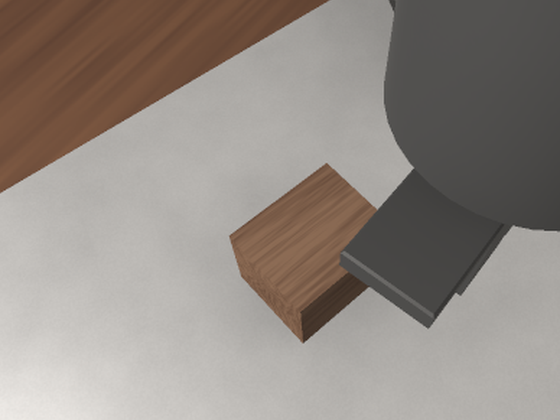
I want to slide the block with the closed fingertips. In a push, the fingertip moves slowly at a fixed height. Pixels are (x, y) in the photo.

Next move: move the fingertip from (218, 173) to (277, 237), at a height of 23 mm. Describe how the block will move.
It slides, and turns counterclockwise by about 10° (seen from above).
